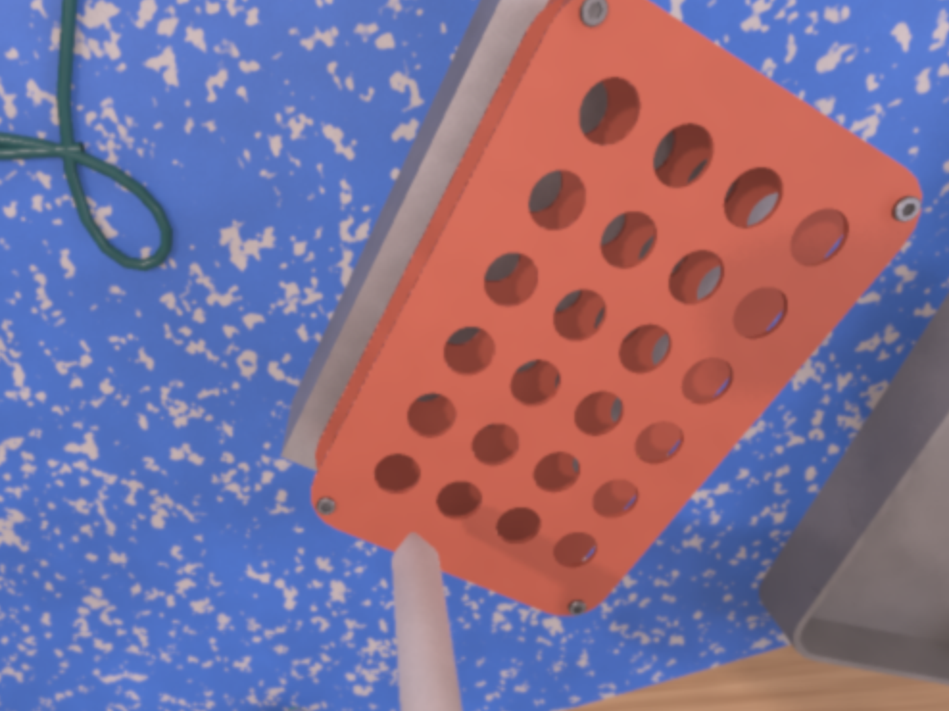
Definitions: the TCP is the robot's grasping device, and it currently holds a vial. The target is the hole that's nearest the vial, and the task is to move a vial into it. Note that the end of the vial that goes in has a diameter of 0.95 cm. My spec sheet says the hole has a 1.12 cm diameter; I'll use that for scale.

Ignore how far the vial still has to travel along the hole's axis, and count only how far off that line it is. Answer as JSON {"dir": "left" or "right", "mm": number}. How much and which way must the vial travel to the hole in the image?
{"dir": "left", "mm": 2.2}
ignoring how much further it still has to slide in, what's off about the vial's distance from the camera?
it's too far
